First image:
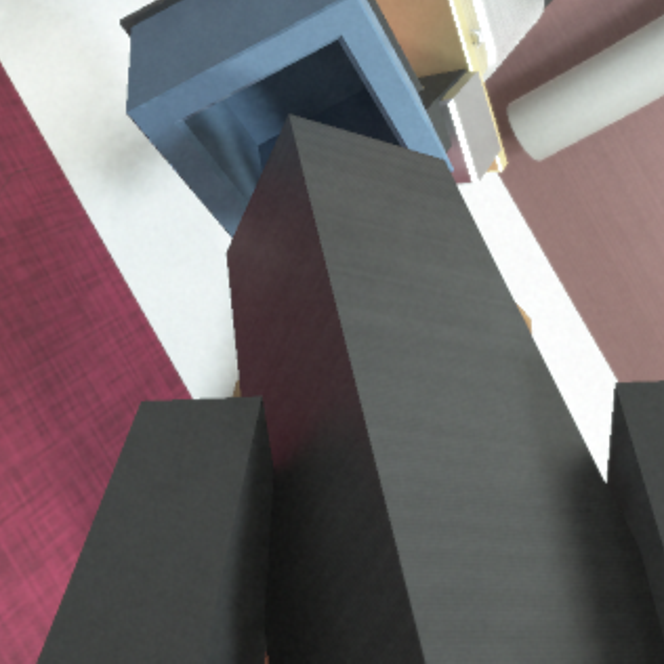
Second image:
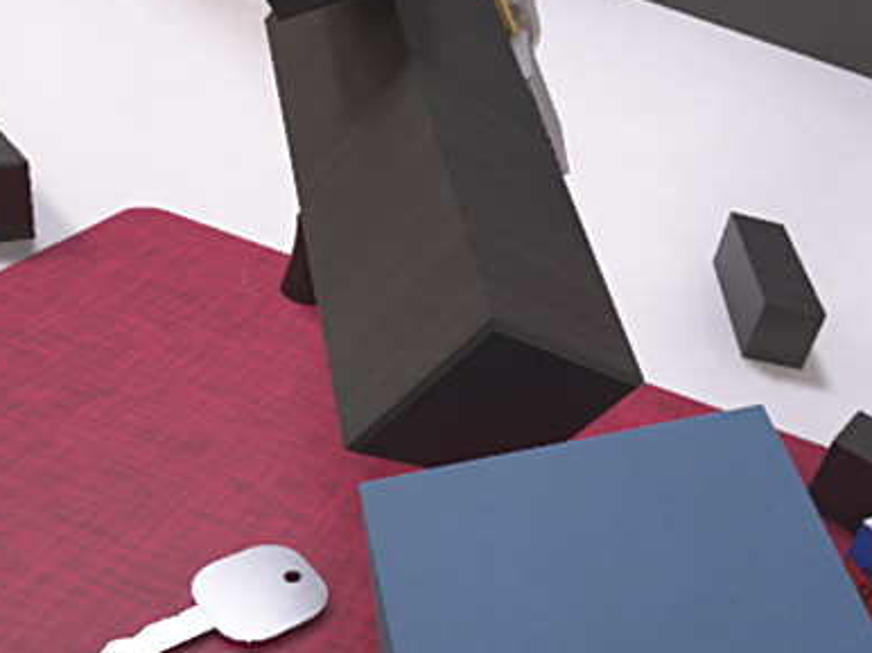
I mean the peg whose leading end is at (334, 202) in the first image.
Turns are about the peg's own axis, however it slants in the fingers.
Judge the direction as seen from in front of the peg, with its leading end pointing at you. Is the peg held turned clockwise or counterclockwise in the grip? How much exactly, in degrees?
29° counterclockwise

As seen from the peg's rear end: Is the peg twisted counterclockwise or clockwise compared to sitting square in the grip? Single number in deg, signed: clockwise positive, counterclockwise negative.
29

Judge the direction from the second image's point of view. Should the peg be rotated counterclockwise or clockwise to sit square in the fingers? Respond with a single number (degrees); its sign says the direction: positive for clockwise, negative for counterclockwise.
29

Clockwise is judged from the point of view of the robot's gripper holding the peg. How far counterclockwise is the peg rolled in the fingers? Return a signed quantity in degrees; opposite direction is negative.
-29
